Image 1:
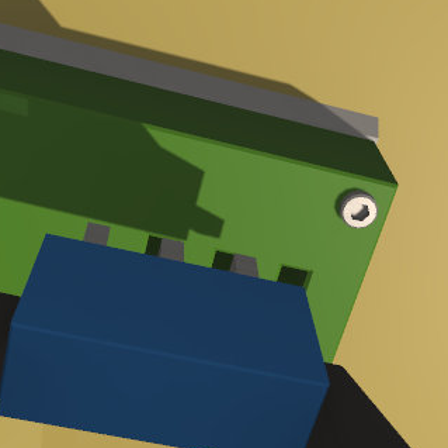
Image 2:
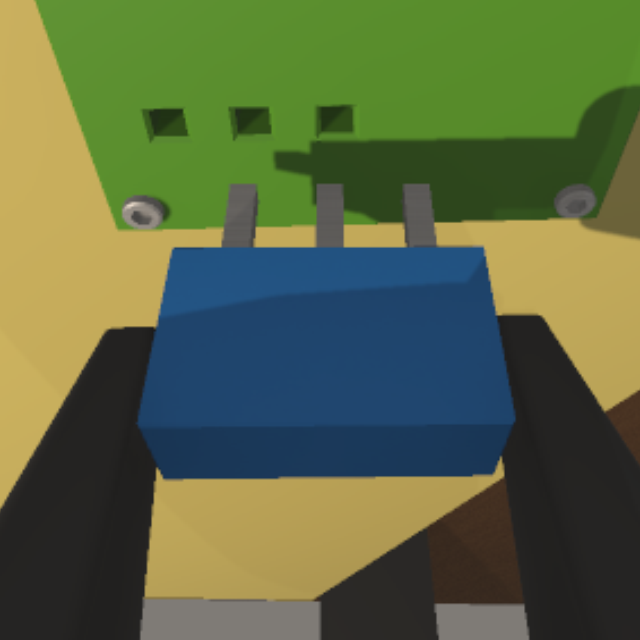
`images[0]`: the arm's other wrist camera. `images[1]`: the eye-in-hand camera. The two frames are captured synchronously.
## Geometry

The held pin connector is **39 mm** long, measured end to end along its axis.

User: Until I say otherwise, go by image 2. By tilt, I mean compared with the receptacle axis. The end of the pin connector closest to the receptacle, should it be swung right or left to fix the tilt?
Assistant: It should be swung left.
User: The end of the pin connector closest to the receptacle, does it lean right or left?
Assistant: It leans right.
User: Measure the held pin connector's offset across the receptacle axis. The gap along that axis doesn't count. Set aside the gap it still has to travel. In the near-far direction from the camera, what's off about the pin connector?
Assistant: It's too far from the camera.
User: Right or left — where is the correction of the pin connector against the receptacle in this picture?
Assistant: Left
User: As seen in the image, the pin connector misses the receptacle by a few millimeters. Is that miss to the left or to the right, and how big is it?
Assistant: To the right, 11.0 mm
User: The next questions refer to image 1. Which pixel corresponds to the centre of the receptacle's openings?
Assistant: (226, 267)
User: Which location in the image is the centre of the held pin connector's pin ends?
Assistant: (170, 249)
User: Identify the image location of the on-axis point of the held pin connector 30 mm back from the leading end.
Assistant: (164, 358)
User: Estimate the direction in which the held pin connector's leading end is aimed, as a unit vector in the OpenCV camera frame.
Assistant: [-0.03, -0.41, 0.91]
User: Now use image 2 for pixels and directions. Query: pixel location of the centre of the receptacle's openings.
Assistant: (253, 124)
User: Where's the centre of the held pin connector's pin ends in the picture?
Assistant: (330, 192)
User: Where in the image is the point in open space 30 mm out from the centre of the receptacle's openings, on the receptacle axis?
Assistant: (241, 293)
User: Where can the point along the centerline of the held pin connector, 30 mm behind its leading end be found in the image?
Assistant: (328, 381)
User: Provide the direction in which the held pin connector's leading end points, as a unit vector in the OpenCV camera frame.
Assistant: [-0.02, -0.76, 0.65]
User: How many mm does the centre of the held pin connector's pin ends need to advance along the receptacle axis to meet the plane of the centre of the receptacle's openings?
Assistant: 8.7 mm
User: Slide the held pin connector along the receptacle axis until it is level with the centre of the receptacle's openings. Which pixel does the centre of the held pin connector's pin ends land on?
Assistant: (328, 151)
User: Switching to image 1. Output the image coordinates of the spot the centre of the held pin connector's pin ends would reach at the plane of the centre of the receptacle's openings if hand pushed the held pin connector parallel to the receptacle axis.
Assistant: (173, 226)
